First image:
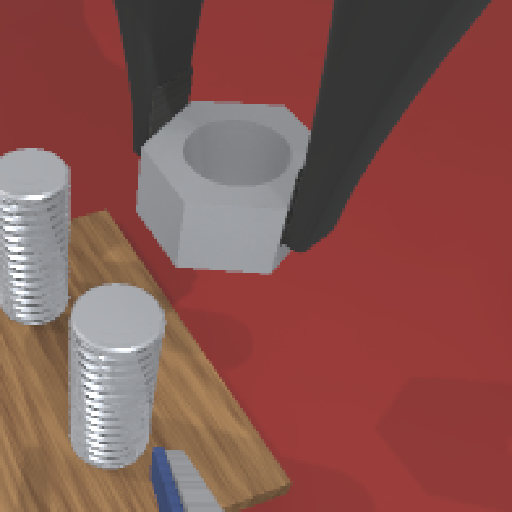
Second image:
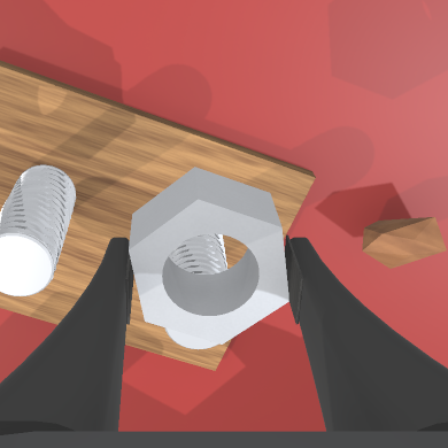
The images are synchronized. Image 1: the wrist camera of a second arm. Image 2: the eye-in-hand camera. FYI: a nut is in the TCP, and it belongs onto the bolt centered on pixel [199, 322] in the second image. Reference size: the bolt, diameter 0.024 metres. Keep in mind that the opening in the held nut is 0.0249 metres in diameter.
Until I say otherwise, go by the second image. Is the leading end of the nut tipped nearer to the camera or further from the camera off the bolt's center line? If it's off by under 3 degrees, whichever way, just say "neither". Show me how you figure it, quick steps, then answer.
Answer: Leading end at (206, 237)
20 mm back along its center line: (210, 275)
If it were straight, that would be at (210, 275)
The difference has a component of 0.0 px further from the camera
At about 3.3 px/mm, that's 0.0 / 3.3 = 0.0 mm
Its tail end leans asin(0.0 / 20) = 0° that way
Answer: neither
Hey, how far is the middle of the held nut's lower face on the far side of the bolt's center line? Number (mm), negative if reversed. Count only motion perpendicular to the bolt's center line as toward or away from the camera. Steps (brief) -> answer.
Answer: The second image: leading end at (206, 237), bolt at (199, 322)
The first image: leading end at (224, 217), bolt at (117, 315)
Let g be the gap along the axis, d the offset away from the second image's camera, and s the offset to the right in the second image
s ≈ 4.4 mm
In the second image it looks -23.6 mm out along the axis: 0.6 g + 0.8 d - 0.01 s = -23.6
In the first image it looks 26.3 mm out along the axis: 0.67 g - 0.6 d - 0.44 s = 26.3
Solving: g = 9.4 mm, d = -36.5 mm
Answer: -36.5
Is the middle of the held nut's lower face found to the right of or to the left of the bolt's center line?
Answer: Right
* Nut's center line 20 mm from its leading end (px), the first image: (236, 153)
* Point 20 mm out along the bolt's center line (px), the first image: (121, 257)
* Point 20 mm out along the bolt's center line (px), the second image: (202, 363)
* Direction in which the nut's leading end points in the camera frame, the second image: [0.00, -0.46, 0.89]
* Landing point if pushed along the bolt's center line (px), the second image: (204, 222)
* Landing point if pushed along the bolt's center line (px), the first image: (218, 245)
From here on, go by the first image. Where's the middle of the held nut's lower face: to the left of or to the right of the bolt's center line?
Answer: Right
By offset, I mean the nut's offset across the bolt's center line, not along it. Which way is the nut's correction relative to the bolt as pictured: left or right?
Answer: Left
